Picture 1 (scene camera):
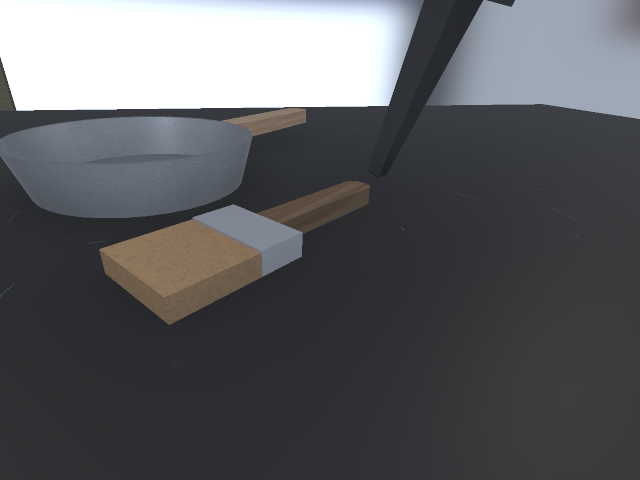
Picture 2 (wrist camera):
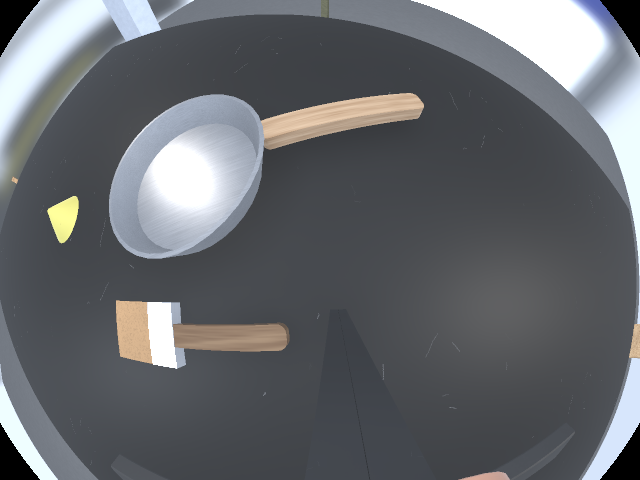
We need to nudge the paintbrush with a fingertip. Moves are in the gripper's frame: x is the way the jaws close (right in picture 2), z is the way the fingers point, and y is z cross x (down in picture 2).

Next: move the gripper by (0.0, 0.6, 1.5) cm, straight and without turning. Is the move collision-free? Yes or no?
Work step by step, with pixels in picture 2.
Path of the gripper's tip: (337, 316) to (336, 314)
Height above the table: 0.9 cm to -0.8 cm
After 0.7 cm, a finger hits the table at (331, 321).
Answer: No

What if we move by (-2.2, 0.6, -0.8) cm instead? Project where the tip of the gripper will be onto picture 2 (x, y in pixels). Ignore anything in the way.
(304, 329)

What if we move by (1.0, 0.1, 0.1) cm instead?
(352, 316)

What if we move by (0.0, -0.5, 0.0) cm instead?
(337, 309)
